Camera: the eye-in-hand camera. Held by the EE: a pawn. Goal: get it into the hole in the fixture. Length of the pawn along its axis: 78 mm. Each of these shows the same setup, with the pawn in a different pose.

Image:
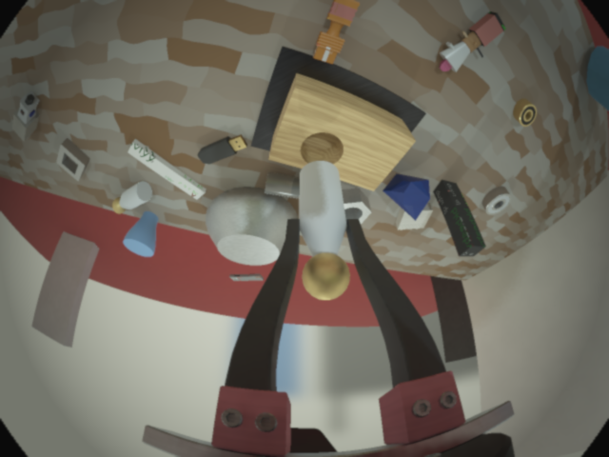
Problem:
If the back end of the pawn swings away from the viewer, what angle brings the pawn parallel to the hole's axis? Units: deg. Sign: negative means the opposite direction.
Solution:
-2
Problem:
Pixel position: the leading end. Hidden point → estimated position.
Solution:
[319, 175]
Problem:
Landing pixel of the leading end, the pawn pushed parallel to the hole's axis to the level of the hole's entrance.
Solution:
[317, 152]

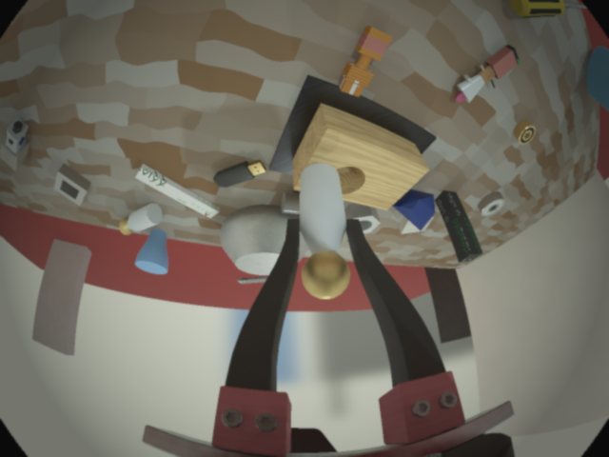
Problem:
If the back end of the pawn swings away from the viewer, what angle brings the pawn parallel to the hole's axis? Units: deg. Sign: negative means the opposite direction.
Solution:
7
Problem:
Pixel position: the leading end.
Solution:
[319, 178]
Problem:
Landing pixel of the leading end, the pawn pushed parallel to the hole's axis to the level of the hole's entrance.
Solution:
[317, 165]

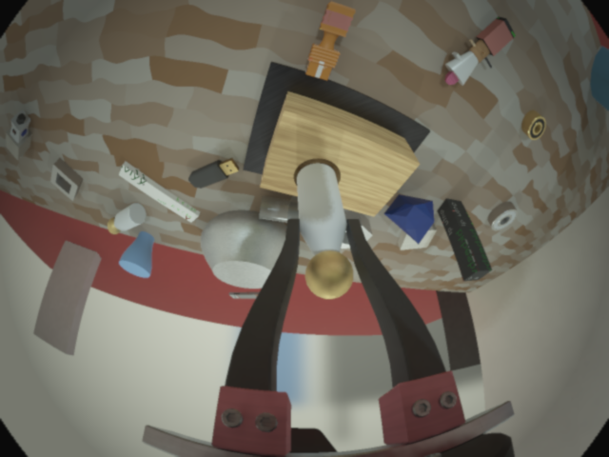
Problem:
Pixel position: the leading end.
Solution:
[316, 178]
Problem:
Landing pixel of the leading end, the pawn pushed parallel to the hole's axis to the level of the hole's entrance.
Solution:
[316, 177]

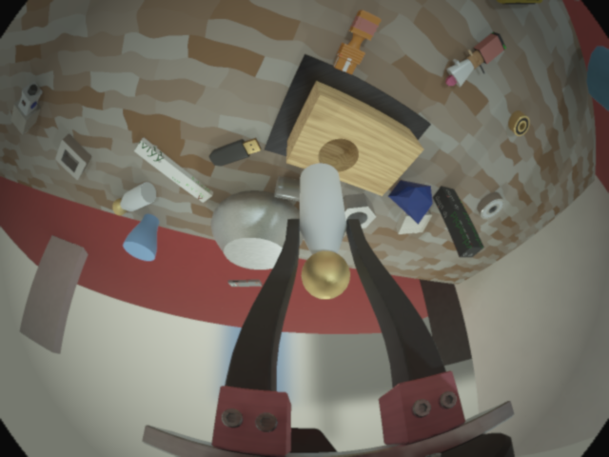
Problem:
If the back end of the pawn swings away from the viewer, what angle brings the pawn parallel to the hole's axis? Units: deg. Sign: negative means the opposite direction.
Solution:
1
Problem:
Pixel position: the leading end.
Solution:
[319, 178]
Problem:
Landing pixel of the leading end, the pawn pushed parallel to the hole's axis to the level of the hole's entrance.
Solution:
[316, 154]

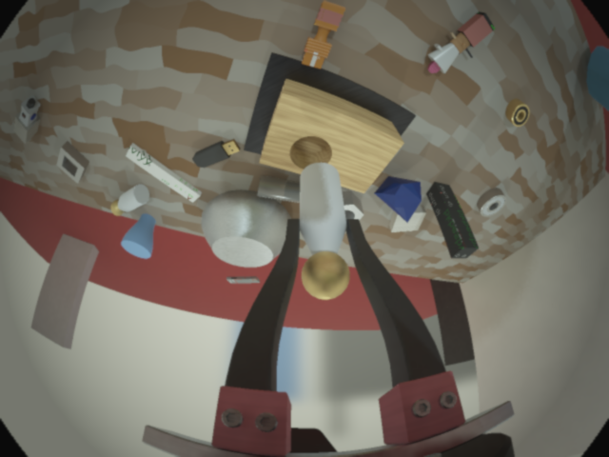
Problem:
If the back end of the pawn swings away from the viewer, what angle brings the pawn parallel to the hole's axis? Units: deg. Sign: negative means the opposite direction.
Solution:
0
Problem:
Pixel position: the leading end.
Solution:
[319, 177]
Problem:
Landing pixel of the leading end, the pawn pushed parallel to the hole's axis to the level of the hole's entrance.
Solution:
[318, 154]

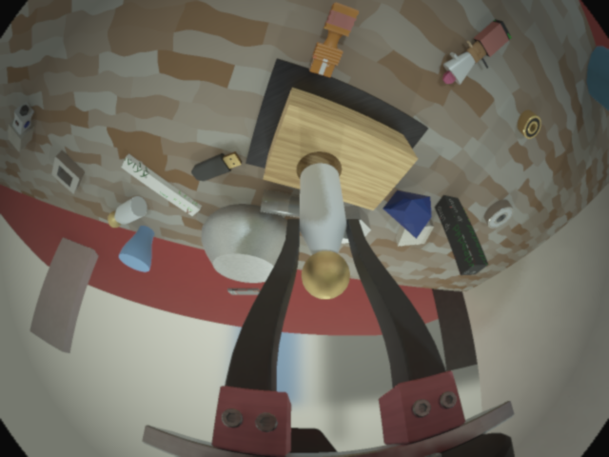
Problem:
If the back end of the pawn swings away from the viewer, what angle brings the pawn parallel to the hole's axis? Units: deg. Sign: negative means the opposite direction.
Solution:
0
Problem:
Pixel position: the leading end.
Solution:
[319, 178]
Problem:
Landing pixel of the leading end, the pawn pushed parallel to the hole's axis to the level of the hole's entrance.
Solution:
[319, 170]

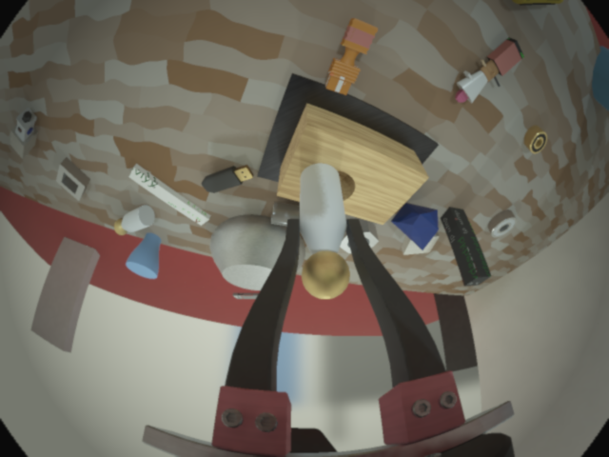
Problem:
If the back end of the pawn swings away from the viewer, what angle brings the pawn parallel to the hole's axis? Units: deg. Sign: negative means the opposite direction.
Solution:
0
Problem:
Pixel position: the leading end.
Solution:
[319, 178]
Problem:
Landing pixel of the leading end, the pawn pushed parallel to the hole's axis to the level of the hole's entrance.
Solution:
[319, 177]

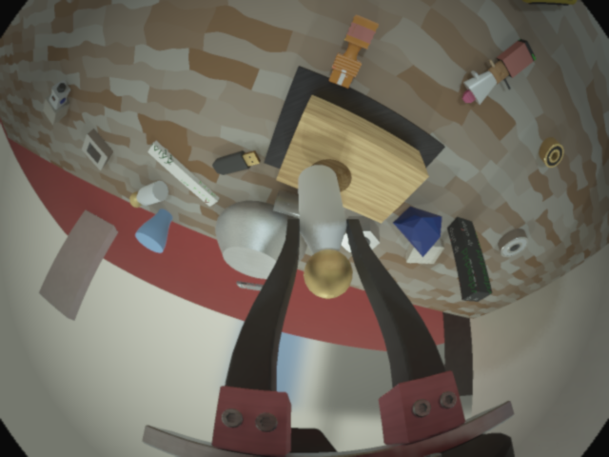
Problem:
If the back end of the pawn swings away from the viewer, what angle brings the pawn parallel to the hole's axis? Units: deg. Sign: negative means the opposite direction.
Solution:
2
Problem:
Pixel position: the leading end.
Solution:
[317, 180]
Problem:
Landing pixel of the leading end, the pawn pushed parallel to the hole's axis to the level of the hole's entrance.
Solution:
[319, 171]
